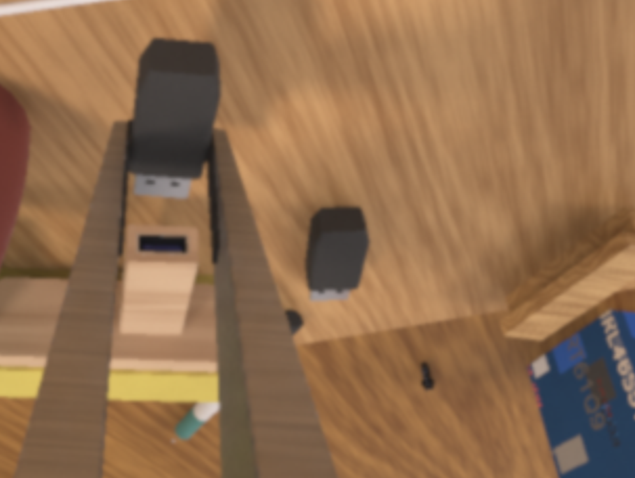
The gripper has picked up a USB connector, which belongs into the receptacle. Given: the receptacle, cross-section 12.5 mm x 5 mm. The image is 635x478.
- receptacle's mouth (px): [162, 243]
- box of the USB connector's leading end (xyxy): [133, 177, 188, 199]
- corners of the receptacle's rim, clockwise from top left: [138, 234], [186, 236], [187, 253], [138, 251]
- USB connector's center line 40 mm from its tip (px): [179, 72]
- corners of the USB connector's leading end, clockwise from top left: [134, 177], [188, 181], [187, 199], [133, 194]
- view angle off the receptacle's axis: 30.7°
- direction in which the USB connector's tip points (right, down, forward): [-0.07, 0.59, 0.80]
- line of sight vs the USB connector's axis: 32.4°
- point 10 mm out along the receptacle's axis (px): [166, 223]
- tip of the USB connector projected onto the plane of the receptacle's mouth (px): [149, 265]
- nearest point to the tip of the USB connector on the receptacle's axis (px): [175, 165]

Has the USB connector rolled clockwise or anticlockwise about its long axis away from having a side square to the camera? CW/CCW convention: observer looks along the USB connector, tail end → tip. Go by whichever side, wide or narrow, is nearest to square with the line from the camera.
anticlockwise

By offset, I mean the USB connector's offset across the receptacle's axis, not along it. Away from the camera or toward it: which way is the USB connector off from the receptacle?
toward

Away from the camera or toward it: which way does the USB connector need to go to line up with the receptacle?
away

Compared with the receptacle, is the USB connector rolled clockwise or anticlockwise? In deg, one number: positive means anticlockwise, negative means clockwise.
-2.6

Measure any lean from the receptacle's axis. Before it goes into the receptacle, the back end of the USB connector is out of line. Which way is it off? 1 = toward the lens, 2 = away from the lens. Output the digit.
1

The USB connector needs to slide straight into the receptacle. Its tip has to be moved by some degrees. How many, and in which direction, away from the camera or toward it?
1.9 degrees, toward the camera.

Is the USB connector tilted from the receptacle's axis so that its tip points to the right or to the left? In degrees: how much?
left, 0.5°
